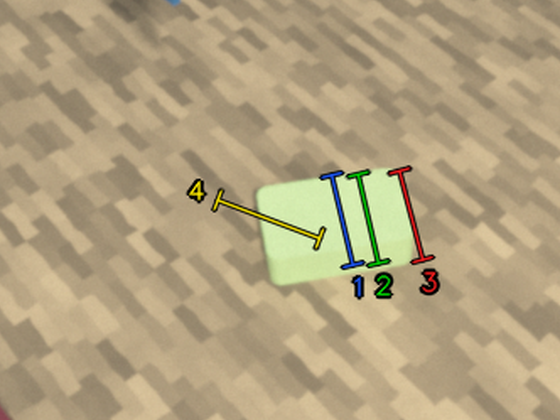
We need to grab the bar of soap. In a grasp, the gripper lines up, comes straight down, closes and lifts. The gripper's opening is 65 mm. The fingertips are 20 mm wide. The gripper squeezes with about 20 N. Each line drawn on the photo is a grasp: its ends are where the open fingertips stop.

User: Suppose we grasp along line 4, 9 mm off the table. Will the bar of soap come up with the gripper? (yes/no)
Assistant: no
